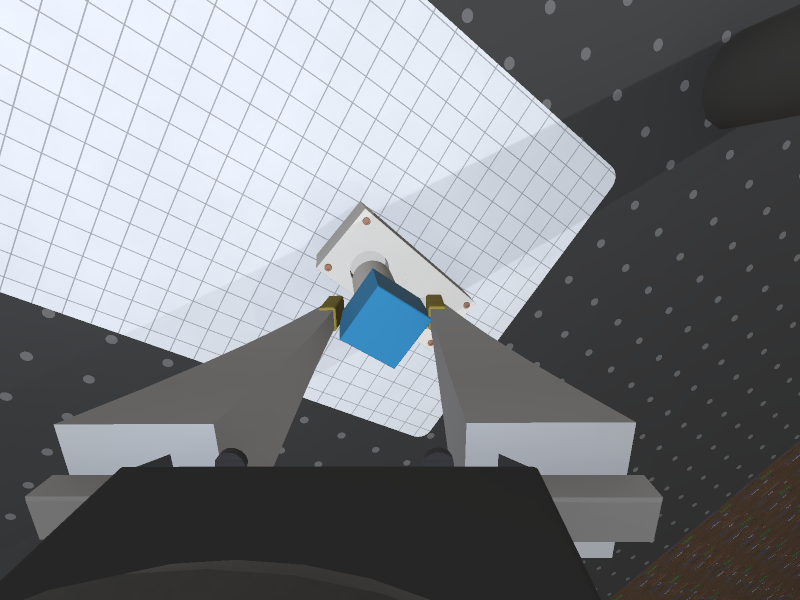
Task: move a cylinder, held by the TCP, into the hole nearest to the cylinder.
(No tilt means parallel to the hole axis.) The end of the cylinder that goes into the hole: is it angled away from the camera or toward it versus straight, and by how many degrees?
Away from the camera, 2°

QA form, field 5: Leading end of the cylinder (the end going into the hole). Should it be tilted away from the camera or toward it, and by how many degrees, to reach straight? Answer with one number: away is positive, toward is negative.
-2°

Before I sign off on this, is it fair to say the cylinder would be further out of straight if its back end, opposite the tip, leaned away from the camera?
No

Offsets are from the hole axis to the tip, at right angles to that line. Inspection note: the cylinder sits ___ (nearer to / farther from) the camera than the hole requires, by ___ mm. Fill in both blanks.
Farther from, 1.4 mm

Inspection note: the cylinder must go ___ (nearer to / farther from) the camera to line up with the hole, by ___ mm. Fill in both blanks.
Nearer to, 1.4 mm

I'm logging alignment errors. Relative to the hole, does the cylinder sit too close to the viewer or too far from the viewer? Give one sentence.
It sits too far from the viewer.
